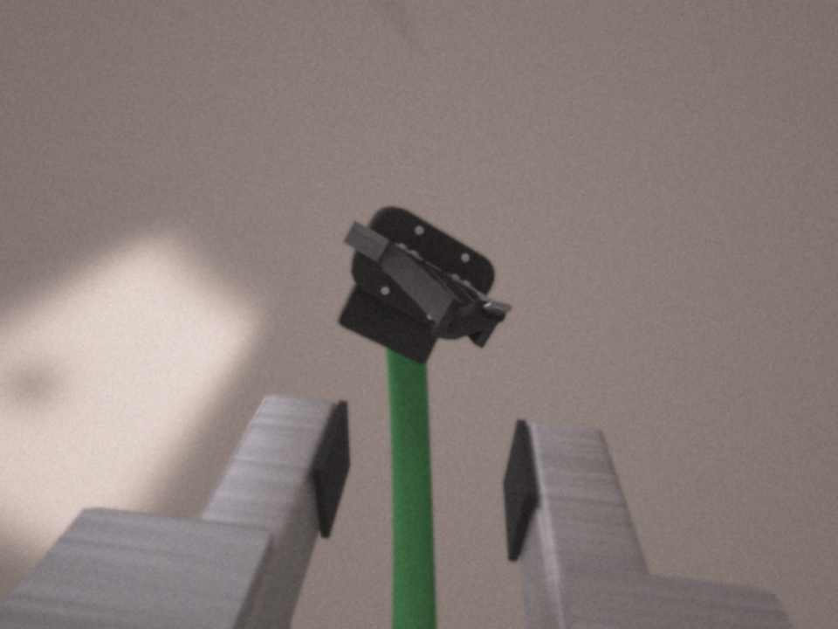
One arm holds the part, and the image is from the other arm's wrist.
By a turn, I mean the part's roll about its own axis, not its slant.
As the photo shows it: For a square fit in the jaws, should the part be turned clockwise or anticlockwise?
clockwise

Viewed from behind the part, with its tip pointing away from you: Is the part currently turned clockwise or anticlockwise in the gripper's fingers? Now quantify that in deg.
clockwise, 16°

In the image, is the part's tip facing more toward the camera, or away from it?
toward

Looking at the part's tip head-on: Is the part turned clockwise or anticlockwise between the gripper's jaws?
anticlockwise
